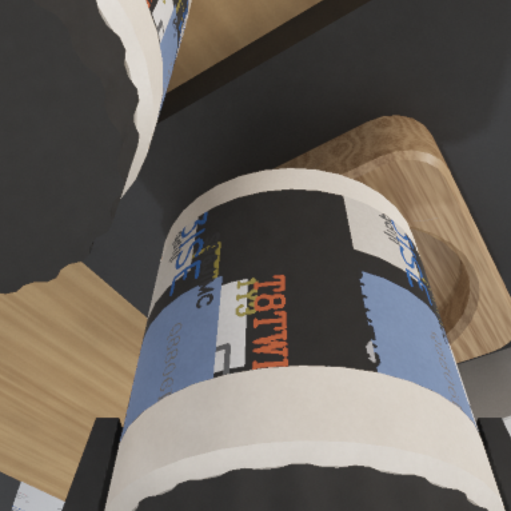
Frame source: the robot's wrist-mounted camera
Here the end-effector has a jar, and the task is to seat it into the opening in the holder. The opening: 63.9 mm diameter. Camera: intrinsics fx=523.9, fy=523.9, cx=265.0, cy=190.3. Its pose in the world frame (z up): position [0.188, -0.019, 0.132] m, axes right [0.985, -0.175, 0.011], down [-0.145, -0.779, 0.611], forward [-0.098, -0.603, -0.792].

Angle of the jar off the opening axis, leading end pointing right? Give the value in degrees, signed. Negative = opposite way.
+1
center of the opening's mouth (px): (358, 311)
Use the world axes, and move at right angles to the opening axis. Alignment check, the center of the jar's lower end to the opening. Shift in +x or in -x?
+x
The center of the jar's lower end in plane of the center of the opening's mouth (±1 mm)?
no
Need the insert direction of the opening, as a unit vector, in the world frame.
[0.00, 0.00, -1.00]
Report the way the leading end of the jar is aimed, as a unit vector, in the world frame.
[0.01, -0.01, -1.00]
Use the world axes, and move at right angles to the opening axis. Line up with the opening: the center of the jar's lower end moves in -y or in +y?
-y
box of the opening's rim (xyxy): [247, 229, 471, 375]
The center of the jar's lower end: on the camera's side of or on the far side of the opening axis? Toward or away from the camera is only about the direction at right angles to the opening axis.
camera's side
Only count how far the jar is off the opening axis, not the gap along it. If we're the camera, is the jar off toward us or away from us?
toward us
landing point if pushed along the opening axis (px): (287, 253)
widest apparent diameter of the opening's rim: 225 px
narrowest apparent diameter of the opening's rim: 145 px
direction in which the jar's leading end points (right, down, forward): [0.00, -0.60, 0.80]
